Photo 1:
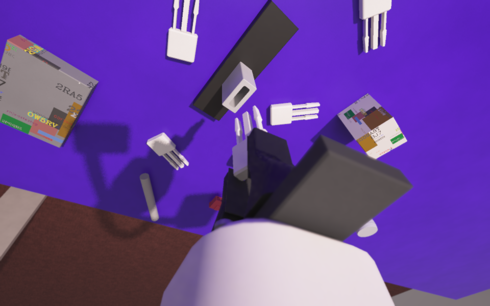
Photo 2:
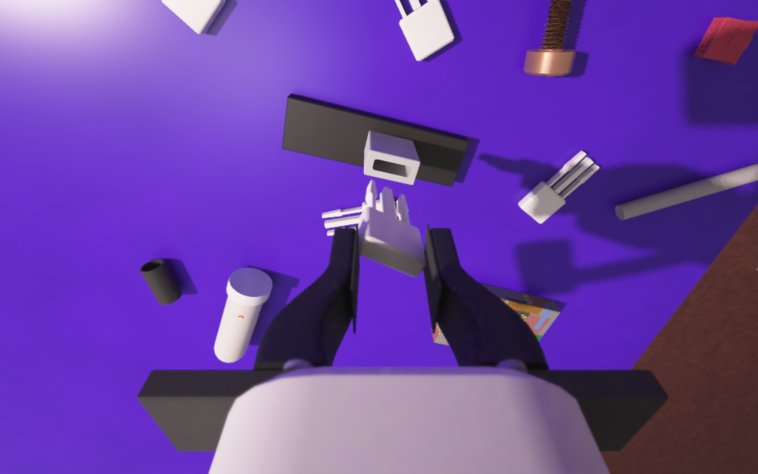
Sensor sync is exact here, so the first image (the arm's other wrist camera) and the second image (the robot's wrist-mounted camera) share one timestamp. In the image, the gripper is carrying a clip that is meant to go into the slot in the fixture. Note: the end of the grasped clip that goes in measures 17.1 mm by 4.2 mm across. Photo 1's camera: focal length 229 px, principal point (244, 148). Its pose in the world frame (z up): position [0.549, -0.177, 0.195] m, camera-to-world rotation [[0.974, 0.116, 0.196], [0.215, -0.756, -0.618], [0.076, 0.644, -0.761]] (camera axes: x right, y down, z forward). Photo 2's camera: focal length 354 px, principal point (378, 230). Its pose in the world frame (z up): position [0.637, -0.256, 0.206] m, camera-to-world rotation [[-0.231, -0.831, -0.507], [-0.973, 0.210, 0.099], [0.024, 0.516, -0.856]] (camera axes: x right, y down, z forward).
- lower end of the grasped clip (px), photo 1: (246, 114)
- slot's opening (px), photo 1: (239, 97)
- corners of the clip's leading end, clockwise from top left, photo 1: (234, 119), (254, 105), (258, 110), (238, 123)
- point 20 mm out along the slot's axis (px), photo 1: (240, 111)
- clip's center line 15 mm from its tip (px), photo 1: (248, 128)
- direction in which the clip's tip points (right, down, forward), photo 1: [-0.08, -0.64, 0.76]
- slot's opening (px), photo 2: (392, 168)
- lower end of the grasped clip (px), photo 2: (385, 191)
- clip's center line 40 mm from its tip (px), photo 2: (391, 245)
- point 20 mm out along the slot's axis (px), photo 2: (394, 185)
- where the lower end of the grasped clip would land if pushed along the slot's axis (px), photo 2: (383, 165)
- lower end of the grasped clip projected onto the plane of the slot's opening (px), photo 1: (243, 92)
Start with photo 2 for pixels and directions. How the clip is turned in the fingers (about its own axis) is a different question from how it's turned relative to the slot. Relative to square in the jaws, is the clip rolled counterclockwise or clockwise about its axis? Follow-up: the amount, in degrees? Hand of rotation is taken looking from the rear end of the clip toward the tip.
clockwise, 28°
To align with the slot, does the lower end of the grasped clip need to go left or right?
right
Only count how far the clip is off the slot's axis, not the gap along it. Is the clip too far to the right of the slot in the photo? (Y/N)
N
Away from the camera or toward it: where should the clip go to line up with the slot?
Away from it
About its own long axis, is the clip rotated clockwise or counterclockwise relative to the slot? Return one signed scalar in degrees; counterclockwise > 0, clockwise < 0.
-14
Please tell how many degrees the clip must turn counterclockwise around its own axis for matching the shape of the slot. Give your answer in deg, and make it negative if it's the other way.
14
